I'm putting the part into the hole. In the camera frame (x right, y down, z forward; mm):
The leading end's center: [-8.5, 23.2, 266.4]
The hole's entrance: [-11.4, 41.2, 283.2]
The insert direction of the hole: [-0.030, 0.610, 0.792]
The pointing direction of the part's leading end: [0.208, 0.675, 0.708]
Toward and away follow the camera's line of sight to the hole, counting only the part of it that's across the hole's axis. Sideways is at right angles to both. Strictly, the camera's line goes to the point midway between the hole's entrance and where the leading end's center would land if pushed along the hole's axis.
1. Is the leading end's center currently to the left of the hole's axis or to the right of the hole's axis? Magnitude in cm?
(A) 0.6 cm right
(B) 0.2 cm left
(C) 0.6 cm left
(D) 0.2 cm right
D
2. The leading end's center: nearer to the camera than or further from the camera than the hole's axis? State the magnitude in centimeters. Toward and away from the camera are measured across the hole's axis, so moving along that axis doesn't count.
0.4 cm further
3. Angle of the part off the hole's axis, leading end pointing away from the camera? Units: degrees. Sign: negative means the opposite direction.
-6
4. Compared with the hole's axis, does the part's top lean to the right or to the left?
Left
